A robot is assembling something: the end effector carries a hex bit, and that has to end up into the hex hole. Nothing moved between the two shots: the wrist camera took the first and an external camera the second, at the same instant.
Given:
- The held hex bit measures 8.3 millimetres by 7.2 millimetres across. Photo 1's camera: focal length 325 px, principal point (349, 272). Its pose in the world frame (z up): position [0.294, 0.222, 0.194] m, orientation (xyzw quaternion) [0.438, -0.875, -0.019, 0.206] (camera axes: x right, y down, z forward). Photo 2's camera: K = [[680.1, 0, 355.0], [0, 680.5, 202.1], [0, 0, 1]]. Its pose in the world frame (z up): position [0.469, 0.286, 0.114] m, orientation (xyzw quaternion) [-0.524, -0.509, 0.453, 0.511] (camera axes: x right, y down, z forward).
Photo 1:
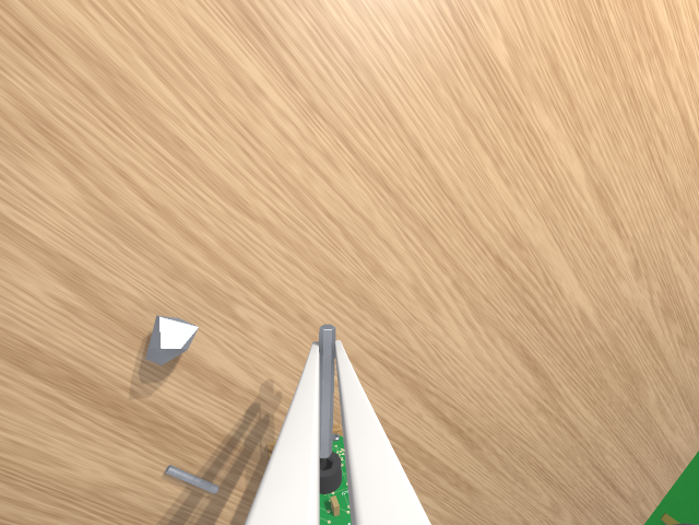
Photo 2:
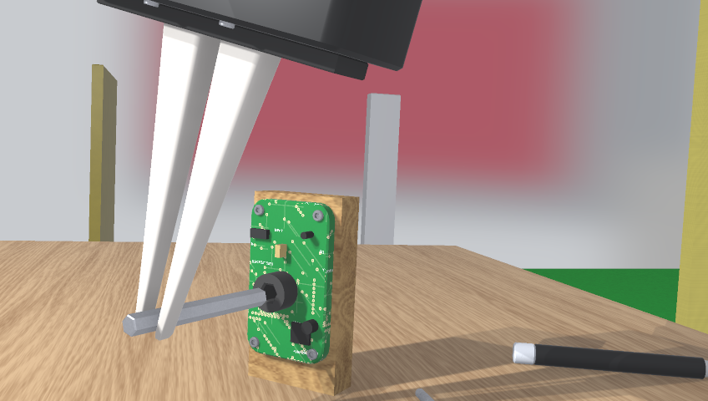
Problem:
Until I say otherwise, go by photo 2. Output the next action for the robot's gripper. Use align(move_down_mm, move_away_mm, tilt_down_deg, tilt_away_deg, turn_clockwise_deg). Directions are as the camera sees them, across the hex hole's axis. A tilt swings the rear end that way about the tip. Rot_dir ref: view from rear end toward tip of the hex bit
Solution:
align(-0.6, -0.5, 2, -4, -15)
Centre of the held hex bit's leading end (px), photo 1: (324, 453)
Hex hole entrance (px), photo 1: (324, 463)
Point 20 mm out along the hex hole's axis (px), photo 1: (323, 431)
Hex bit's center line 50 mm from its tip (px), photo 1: (326, 370)
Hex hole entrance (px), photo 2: (268, 293)
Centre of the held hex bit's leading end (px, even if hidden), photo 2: (260, 296)
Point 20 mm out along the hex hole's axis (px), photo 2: (241, 300)
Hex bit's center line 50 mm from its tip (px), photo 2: (177, 314)
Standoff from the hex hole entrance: 6 mm
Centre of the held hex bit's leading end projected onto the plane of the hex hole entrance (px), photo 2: (267, 294)
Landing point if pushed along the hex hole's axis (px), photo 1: (324, 462)
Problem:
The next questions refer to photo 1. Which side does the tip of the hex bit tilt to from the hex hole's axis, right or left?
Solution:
Left
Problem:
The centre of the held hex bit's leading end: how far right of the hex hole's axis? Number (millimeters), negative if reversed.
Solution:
0
